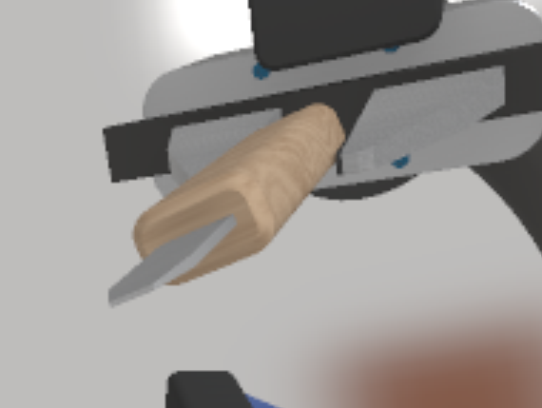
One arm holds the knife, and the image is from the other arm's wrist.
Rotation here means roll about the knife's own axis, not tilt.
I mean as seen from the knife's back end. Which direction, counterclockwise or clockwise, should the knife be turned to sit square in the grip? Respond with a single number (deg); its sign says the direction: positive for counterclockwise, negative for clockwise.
15.9
